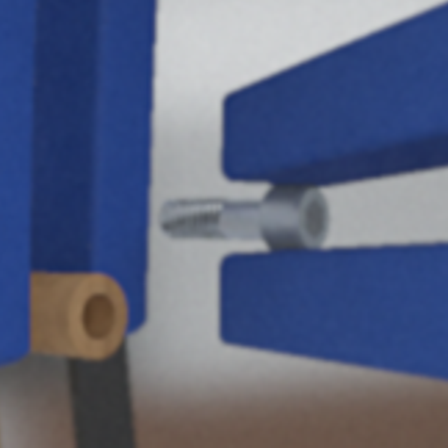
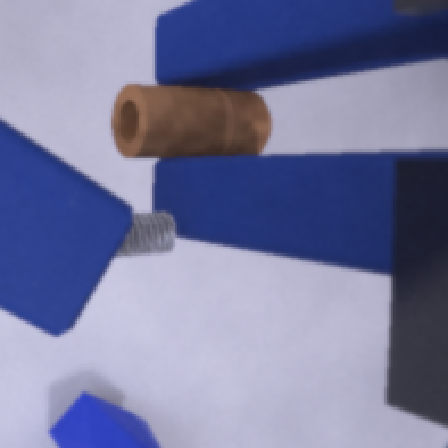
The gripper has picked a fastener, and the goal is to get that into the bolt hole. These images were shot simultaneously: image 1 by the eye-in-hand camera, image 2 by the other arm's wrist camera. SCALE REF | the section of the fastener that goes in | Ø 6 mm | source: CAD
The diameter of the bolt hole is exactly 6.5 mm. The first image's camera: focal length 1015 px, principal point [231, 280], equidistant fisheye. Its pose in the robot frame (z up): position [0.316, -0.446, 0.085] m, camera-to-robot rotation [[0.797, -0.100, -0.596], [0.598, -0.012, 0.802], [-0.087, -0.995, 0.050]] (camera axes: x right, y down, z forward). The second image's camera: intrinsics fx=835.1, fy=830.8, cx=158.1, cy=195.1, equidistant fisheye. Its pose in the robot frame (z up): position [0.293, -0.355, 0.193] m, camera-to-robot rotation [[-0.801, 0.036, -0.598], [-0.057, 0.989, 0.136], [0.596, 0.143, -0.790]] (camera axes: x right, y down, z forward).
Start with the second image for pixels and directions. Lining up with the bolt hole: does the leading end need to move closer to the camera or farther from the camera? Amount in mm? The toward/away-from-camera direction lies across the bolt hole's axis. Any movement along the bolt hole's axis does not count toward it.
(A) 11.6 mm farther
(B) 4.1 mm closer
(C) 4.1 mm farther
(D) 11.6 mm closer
A
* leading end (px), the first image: [170, 218]
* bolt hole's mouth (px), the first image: [98, 316]
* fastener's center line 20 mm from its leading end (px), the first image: [287, 218]
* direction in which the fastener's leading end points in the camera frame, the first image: [-0.81, -0.03, 0.58]
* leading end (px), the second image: [167, 232]
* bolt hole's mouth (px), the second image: [128, 121]
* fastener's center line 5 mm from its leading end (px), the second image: [135, 234]
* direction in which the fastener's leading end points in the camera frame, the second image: [0.87, -0.04, 0.48]
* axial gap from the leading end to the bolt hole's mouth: 0.2 mm
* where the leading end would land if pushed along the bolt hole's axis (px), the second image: [168, 232]
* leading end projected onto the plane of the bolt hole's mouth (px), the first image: [169, 218]
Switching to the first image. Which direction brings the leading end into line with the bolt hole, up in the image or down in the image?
down
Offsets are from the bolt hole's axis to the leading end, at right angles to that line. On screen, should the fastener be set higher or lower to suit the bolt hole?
lower
